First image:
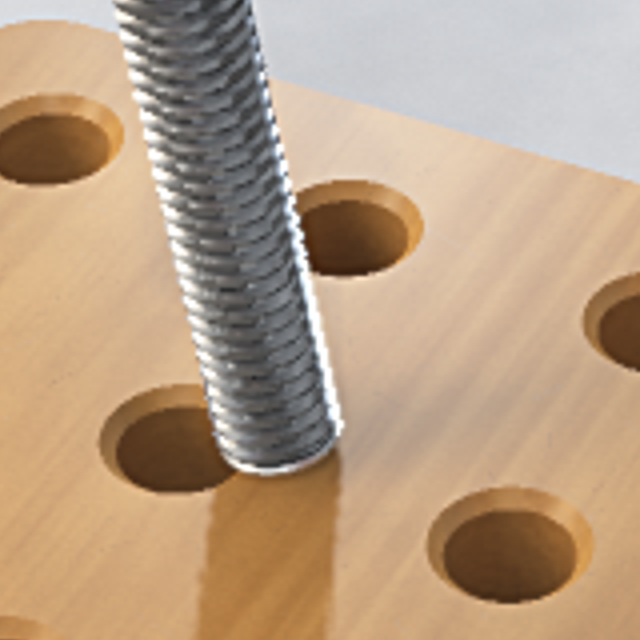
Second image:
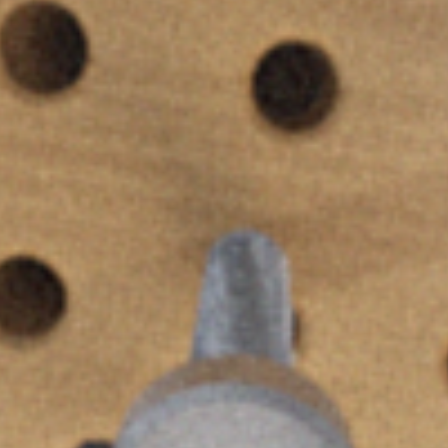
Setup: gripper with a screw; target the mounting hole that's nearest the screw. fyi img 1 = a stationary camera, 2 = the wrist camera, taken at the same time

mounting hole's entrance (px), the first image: (180, 438)
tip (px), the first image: (280, 439)
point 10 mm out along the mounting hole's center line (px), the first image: (174, 379)
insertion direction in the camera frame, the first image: [0.00, 0.70, 0.71]
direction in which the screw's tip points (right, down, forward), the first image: [0.12, 0.73, 0.67]
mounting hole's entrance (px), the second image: (259, 332)
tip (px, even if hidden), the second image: (246, 269)
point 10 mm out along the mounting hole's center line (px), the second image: (259, 344)
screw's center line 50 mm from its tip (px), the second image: (240, 369)
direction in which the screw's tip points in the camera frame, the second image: [0.00, -0.45, 0.90]
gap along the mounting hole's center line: 1 mm
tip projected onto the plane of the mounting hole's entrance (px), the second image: (246, 268)
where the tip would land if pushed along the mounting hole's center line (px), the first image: (280, 445)
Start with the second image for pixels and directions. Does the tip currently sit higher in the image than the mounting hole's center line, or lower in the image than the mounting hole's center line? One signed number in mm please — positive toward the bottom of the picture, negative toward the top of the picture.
-13
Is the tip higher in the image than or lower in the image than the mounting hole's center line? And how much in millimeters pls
higher, 13 mm
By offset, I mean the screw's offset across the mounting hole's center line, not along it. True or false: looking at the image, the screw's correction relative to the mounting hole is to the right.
True
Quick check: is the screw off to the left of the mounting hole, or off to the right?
It's off to the left.
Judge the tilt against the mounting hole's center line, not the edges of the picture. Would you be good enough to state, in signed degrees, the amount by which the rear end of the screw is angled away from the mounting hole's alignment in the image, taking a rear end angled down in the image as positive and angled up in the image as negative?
+7°
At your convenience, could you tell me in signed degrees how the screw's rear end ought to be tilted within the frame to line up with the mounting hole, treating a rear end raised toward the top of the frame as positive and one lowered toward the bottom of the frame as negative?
+7°
